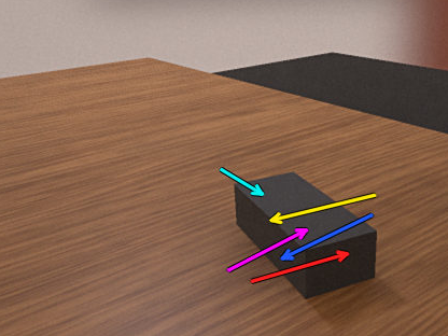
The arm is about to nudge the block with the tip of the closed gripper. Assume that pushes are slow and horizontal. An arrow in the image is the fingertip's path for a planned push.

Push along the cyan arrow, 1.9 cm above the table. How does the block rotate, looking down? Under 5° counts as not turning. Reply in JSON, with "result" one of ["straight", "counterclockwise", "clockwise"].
{"result": "straight"}

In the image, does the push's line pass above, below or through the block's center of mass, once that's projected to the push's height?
Through it

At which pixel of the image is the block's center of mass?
(298, 227)

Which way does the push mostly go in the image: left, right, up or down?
right

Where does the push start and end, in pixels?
From (221, 169) to (261, 193)
